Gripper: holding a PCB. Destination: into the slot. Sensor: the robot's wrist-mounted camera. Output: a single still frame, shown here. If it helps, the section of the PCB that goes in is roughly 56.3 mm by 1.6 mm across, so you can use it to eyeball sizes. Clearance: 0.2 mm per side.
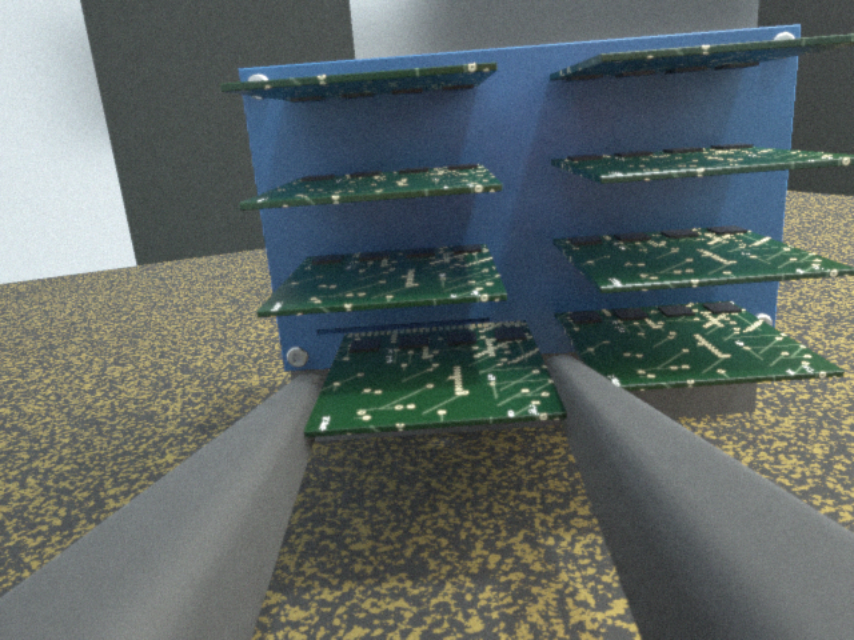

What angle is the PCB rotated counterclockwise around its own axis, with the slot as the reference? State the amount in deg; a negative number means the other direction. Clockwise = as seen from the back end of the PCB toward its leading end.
0
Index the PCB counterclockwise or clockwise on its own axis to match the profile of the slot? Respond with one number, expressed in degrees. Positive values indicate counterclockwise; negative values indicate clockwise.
0
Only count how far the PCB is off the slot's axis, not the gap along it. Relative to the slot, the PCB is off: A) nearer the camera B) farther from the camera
A
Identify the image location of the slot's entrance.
(403, 326)
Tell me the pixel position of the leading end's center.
(435, 329)
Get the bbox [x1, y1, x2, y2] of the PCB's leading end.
[347, 320, 523, 338]
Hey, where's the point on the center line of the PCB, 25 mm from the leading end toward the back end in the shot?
(435, 357)
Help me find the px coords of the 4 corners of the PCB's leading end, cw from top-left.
(347, 333), (522, 320), (523, 325), (348, 338)
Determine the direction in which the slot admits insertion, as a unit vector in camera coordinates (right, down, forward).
[0.00, -0.29, 0.96]
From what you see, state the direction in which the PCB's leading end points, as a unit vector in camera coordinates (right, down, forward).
[0.00, -0.29, 0.96]
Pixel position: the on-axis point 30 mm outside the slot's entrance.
(398, 358)
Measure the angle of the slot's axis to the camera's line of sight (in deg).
18
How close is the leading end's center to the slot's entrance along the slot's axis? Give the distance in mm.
8.4 mm
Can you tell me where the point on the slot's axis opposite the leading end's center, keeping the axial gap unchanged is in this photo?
(402, 334)
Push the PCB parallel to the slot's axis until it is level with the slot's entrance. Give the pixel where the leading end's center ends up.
(435, 321)
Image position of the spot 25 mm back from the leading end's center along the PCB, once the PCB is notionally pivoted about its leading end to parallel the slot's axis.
(435, 357)
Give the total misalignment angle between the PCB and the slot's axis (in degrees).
0
